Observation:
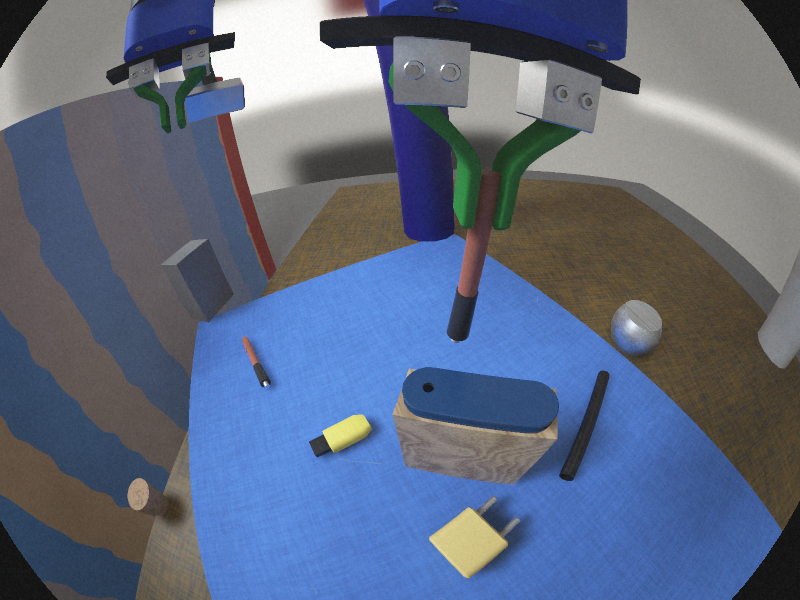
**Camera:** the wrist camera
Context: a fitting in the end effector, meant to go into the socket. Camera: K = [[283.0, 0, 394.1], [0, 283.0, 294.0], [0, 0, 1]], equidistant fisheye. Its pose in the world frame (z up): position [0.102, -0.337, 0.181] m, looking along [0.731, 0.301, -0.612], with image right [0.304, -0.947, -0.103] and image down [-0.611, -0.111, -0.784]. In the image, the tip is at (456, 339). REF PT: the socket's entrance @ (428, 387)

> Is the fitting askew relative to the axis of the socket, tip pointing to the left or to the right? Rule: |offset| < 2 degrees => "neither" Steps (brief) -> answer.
Tip at (456, 339)
50 mm back along its center line: (478, 237)
If it were straight, that would be at (460, 233)
The difference has a component of 16.8 px to the right
At about 3.06 px/mm, that's 16.8 / 3.06 = 5.5 mm
Its back end leans asin(5.5 / 50) = 6° that way, so its tip points to the left
So: left

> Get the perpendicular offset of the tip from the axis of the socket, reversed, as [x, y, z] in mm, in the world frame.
[-21.2, 7.6, 0.0]

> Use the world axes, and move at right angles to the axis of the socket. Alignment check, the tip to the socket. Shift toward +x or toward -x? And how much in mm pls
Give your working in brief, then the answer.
Move to the right ≈ -11.0 mm, along [0.17, -0.99, 0.00]
Move away from the viewer ≈ -19.6 mm, along [0.99, 0.17, 0.00]
x: -11.0 × 0.17 + -19.6 × 0.99 = -21.3 mm
So: 21.3 mm -x

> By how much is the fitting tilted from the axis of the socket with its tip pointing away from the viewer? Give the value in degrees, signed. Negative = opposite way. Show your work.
If it were straight, the fitting would be seen about 43° from end-on
It's seen about 41° from end-on
Its back end leans 43 - 41 = 2° toward the viewer, so its tip points away from the viewer
So: 2

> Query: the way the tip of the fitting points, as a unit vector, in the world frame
[0.02, 0.12, -0.99]

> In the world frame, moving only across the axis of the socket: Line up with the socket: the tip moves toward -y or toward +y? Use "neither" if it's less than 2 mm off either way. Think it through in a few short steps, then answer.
Move to the right ≈ -11.0 mm, along [0.17, -0.99, 0.00]
Move away from the viewer ≈ -19.6 mm, along [0.99, 0.17, 0.00]
y: -11.0 × -0.99 + -19.6 × 0.17 = 7.6 mm
So: +y

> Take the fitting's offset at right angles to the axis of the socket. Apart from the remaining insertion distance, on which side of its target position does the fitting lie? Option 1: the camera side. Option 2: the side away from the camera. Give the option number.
2

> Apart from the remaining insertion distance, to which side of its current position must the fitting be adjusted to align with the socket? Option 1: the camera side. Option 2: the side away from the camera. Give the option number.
1
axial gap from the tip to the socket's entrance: 8.3 mm
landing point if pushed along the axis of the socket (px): (455, 351)
